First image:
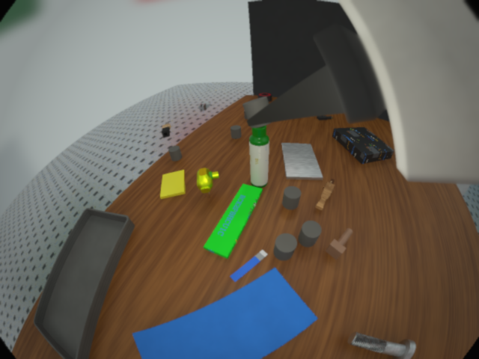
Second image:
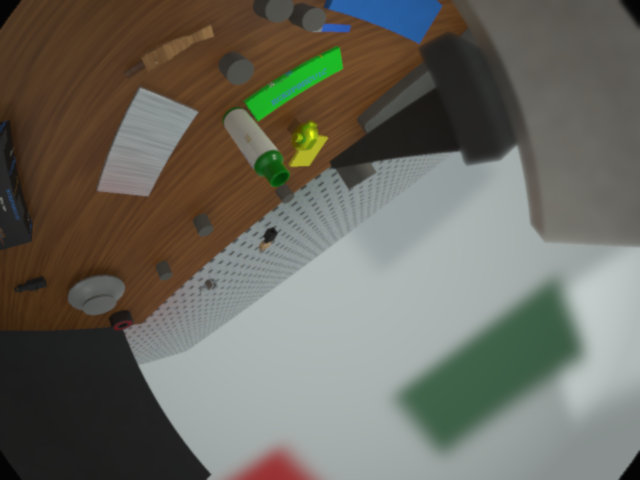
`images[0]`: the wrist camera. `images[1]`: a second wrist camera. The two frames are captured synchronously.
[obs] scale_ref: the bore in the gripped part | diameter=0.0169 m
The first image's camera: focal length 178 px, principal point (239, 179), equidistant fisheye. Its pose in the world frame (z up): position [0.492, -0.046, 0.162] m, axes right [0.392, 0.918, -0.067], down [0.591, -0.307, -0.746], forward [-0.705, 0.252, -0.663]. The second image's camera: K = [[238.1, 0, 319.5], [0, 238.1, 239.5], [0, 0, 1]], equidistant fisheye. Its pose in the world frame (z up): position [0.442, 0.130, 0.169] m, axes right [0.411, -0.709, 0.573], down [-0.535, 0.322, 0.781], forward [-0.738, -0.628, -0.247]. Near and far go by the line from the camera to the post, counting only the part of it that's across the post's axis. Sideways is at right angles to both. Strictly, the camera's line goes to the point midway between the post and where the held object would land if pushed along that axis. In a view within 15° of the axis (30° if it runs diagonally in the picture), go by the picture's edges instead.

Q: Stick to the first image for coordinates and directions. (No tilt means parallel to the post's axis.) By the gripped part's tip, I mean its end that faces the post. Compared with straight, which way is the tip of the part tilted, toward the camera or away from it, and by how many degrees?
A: Toward the camera, 11°

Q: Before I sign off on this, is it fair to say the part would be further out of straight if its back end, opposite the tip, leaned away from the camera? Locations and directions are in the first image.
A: Yes

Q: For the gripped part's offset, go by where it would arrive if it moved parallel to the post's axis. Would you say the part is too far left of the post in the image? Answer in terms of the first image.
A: No

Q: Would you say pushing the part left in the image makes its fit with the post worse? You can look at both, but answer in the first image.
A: No

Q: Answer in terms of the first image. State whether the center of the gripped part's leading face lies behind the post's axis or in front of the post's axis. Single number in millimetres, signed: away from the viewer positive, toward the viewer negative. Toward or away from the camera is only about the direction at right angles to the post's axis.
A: -43.3

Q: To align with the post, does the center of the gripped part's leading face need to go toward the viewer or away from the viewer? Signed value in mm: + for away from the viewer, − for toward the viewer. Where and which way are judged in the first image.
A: 43.3
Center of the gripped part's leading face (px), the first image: (262, 123)
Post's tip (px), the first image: (259, 125)
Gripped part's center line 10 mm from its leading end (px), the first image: (258, 111)
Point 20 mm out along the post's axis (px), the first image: (258, 108)
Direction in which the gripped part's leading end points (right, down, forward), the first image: [0.34, 0.82, 0.46]
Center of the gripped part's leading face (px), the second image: (344, 153)
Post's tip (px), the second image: (280, 179)
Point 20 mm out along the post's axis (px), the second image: (296, 200)
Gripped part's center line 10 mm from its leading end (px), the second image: (353, 167)
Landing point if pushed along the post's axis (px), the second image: (323, 131)
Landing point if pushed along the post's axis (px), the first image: (262, 146)
